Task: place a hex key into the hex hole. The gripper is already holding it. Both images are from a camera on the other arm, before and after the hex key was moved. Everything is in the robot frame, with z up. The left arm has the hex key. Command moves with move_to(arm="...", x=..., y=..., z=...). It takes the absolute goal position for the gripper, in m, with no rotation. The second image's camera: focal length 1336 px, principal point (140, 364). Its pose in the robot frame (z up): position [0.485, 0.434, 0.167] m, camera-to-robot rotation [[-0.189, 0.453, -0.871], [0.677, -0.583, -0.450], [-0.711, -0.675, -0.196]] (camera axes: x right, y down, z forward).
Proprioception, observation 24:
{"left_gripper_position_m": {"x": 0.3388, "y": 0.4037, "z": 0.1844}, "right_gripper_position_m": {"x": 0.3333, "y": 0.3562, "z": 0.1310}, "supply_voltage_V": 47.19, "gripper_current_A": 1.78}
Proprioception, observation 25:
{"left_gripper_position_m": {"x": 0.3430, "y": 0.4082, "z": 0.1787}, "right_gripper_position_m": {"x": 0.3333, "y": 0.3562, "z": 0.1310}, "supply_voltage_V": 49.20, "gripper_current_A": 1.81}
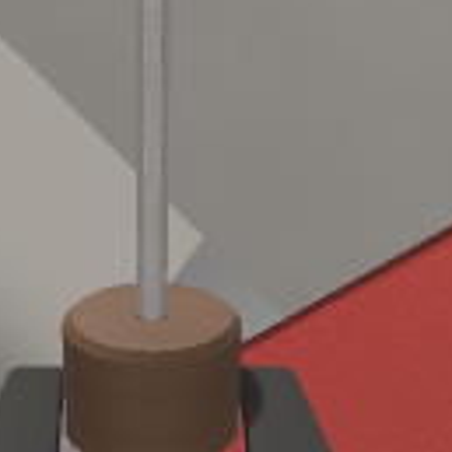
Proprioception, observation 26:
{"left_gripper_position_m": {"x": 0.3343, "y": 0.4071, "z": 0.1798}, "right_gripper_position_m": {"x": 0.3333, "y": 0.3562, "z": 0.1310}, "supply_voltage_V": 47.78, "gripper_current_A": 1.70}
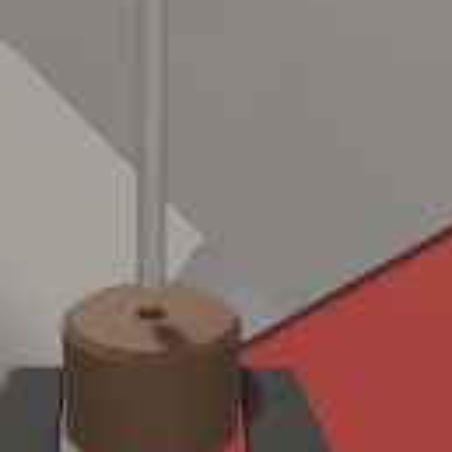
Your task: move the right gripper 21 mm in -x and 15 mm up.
move_to(arm="right", x=0.3123, y=0.3562, z=0.1460)
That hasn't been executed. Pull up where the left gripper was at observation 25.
{"x": 0.3430, "y": 0.4082, "z": 0.1787}
